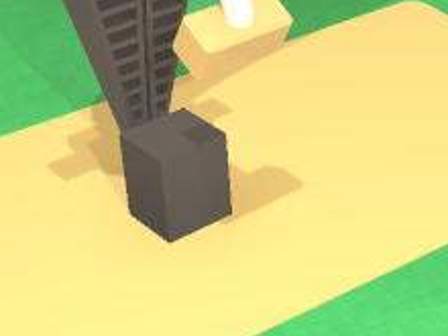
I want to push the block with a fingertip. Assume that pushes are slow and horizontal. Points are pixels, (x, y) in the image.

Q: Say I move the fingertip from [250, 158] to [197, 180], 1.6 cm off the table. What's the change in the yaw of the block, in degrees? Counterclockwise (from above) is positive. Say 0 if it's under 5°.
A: 0

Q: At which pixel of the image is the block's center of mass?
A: [176, 174]

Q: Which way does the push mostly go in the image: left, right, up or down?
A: left
